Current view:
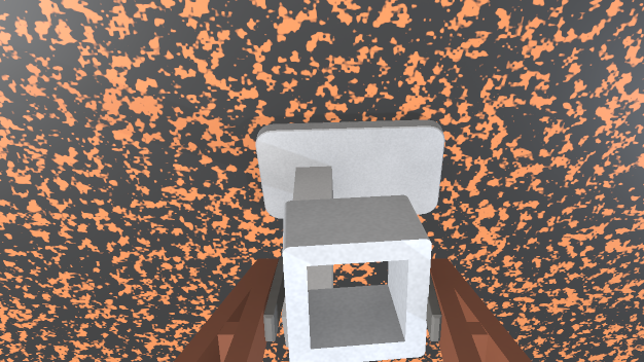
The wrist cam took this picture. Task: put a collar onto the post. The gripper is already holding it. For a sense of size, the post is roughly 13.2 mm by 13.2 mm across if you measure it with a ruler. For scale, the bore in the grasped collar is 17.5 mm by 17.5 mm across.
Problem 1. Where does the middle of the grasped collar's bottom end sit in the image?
(347, 252)
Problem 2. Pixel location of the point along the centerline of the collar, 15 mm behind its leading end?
(355, 293)
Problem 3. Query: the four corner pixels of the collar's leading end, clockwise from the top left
(283, 200), (408, 194), (404, 298), (290, 306)
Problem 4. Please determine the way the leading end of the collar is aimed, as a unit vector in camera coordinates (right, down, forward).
[-0.11, -0.38, 0.92]
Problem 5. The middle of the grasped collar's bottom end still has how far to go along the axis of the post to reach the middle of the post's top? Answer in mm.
9.2 mm
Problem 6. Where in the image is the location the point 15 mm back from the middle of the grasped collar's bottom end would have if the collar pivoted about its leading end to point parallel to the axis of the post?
(349, 309)
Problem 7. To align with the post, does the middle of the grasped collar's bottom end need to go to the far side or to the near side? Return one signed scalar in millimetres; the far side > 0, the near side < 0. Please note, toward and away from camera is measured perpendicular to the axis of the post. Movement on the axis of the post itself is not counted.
39.5
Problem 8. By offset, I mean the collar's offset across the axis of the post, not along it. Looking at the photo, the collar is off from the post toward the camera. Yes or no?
Yes
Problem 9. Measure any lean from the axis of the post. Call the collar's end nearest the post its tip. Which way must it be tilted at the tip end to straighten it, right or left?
right
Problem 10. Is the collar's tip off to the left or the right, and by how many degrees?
The left, 4°
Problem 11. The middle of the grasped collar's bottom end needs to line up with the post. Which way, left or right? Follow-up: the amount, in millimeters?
Left, 9.0 mm
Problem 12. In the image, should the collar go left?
Yes
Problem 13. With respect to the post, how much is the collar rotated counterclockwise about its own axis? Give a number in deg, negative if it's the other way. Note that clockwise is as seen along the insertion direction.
-2
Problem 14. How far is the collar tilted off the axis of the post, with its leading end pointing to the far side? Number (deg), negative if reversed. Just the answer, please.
15
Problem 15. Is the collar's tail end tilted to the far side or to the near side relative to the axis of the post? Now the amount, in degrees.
Near side, 15 degrees
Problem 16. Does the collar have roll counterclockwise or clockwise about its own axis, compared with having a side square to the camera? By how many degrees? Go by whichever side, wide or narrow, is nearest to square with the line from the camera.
Clockwise, 9 degrees
